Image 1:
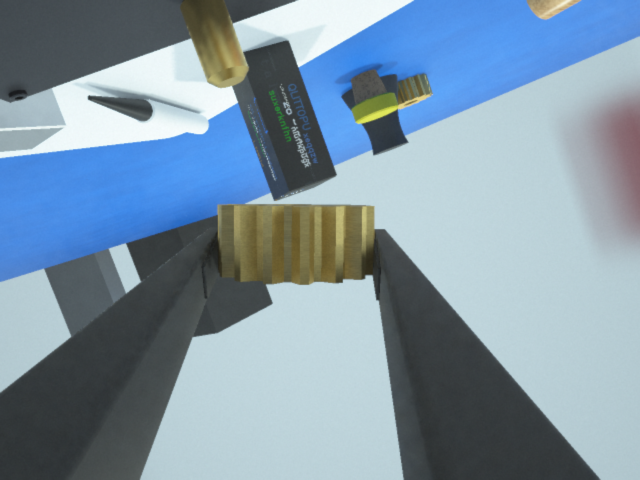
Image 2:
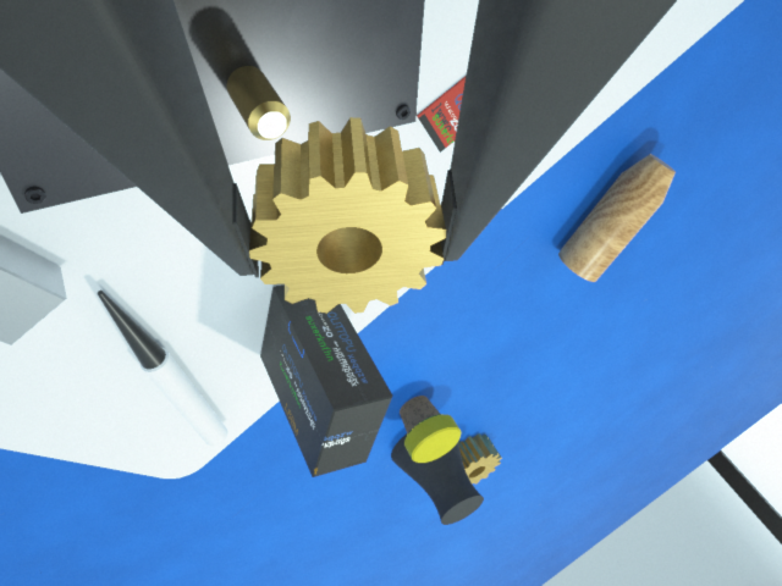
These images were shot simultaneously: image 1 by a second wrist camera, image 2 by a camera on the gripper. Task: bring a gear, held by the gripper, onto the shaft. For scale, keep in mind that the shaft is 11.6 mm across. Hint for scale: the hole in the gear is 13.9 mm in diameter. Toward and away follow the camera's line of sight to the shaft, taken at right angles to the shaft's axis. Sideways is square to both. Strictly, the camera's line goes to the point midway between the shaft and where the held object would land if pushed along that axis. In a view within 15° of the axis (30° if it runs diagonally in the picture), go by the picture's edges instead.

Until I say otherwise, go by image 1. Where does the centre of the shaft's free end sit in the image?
(230, 82)
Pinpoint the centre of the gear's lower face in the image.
(296, 205)
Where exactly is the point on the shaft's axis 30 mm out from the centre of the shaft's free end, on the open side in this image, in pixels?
(269, 188)
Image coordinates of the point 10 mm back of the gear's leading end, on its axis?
(296, 242)
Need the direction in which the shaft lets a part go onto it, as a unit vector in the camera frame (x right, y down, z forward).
[-0.34, -0.94, -0.06]
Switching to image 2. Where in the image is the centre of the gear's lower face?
(345, 195)
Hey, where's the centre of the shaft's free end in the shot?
(272, 125)
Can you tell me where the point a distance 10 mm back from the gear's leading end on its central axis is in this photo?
(347, 225)
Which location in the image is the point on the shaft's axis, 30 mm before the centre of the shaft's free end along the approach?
(313, 190)
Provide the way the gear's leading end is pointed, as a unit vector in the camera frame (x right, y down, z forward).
[-0.10, -0.75, 0.65]
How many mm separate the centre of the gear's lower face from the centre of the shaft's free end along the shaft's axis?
36.6 mm
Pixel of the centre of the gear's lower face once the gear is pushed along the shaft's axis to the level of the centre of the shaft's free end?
(291, 115)
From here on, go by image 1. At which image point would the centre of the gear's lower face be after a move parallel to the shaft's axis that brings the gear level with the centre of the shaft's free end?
(248, 74)
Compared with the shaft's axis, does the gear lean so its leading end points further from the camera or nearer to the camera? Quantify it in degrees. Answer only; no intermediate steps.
2 degrees nearer
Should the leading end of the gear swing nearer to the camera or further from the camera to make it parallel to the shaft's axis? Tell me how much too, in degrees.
2 degrees further
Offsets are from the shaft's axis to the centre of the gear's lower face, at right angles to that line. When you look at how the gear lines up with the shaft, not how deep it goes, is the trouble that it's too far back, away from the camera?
No
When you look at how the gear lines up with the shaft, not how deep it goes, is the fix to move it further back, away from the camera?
Yes
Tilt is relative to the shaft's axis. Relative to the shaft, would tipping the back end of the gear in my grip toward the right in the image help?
Yes
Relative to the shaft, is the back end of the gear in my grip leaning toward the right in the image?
No
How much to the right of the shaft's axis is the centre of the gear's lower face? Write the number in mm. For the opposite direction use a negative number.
5.3
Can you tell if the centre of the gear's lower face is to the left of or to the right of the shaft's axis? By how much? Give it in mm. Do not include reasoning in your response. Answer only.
5.3 mm right
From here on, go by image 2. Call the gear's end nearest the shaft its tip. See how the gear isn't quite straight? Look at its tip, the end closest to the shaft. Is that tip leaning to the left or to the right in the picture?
Right
